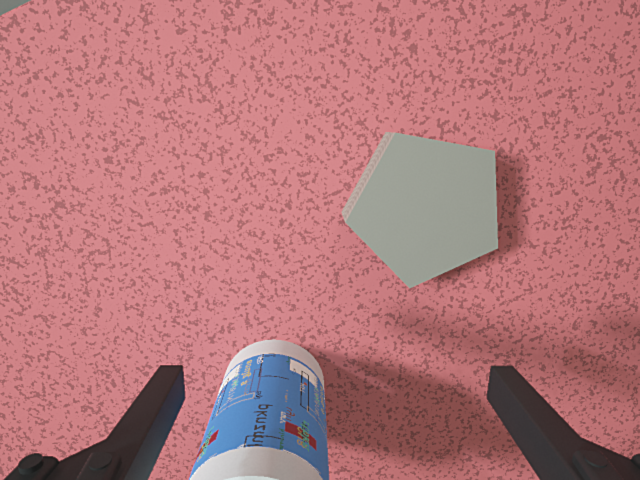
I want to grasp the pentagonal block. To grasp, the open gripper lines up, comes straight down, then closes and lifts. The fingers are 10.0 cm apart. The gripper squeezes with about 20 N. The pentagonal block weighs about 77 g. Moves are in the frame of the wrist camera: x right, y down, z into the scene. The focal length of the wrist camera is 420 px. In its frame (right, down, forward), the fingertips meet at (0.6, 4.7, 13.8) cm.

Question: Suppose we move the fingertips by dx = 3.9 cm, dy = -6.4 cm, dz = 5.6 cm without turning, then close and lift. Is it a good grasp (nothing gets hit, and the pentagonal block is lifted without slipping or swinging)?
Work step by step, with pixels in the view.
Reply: Open fingertips: (308, 201) and (523, 204)
Their height above the table: 2.0 cm
Way in: clear.
The fingers overlap it by 0.5 cm from their tips.
Width at the pads: 6.7 cm
Once gripped, the pads press on it about 20° from head-on.
Weight: about 77 g
Center of mass: (421, 205), 0.3 cm horizontally from the middle of where it's gripped
The pads can hold that.
Answer: Yes.

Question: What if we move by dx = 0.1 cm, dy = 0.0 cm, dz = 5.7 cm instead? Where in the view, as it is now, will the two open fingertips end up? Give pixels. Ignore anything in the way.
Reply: (226, 339) and (441, 340)

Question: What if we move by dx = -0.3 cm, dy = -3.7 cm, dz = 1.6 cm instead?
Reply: (189, 265) and (461, 267)

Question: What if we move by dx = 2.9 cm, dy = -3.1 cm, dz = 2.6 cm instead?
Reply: (280, 280) and (534, 282)

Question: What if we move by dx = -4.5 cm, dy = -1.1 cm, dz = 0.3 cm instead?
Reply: (51, 345) and (351, 346)
